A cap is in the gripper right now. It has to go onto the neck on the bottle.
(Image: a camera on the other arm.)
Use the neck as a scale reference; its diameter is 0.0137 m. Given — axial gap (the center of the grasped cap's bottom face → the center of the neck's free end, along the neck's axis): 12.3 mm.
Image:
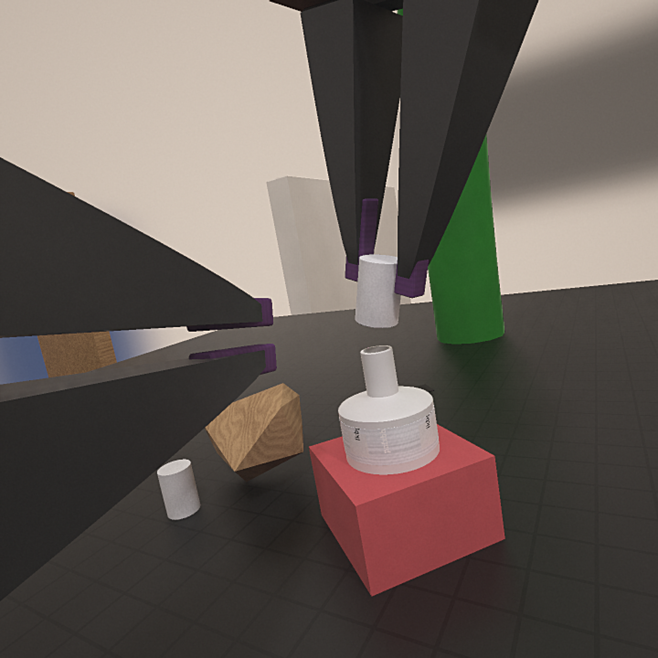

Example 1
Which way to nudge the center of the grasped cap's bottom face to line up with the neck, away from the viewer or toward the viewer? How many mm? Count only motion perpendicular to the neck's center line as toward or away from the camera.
Away, 1.6 mm
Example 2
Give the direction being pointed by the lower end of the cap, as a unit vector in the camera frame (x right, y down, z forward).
[-0.05, 0.94, 0.34]
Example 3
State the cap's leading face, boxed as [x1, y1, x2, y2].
[354, 314, 397, 328]
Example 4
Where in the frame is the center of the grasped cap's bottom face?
[376, 320]
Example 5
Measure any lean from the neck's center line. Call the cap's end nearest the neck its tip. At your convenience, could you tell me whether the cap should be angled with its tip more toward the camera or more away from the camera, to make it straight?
Toward
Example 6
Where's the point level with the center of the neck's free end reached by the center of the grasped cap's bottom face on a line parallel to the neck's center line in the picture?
[380, 349]
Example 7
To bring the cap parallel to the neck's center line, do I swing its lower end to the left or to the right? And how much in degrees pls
Right, 13°
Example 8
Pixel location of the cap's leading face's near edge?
[376, 328]
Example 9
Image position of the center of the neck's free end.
[376, 349]
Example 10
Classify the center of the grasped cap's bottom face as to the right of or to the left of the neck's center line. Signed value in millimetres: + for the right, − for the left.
2.0
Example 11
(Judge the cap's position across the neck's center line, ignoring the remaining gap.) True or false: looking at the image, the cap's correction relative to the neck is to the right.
False
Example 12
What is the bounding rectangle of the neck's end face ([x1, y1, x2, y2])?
[360, 345, 392, 353]
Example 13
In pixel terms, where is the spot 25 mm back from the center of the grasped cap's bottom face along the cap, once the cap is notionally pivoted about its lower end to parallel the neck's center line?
[366, 261]
